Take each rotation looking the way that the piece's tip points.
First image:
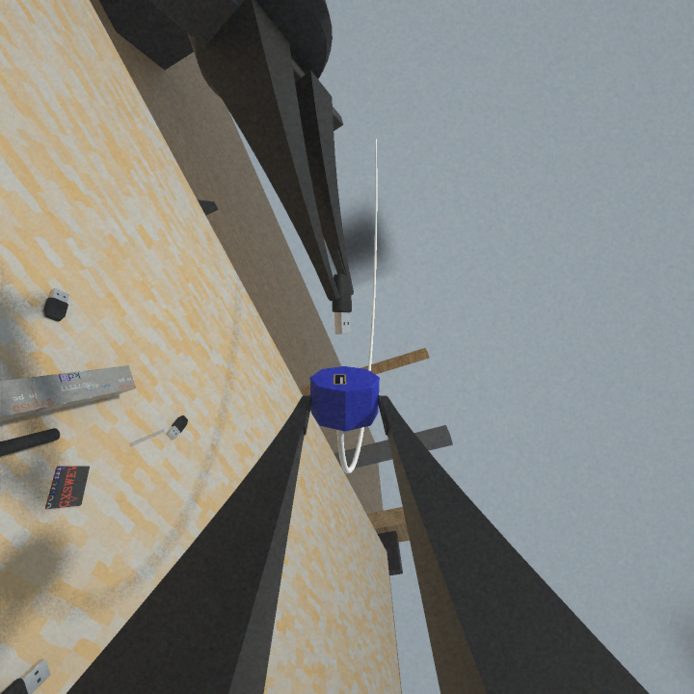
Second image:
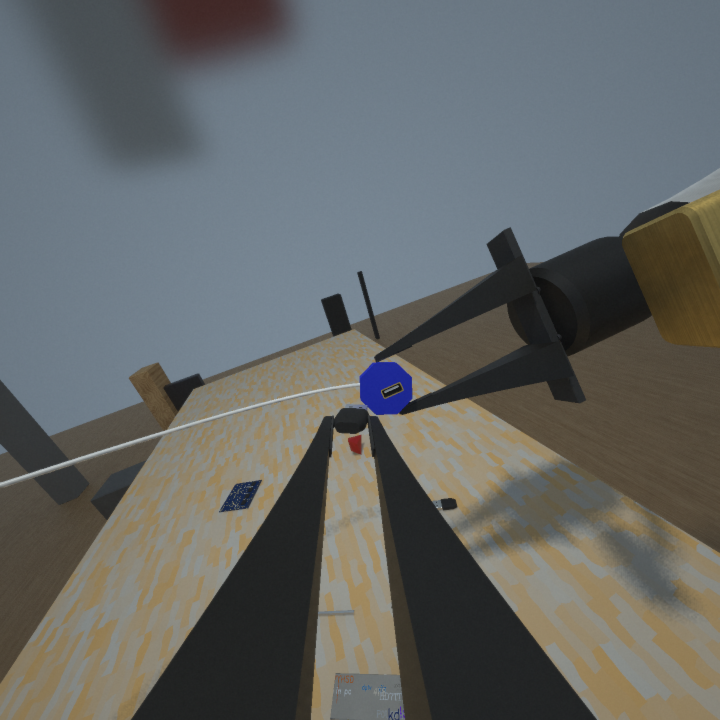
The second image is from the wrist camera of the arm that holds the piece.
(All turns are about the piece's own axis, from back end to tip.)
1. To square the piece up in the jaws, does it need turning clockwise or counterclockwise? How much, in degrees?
Clockwise, 0.2°
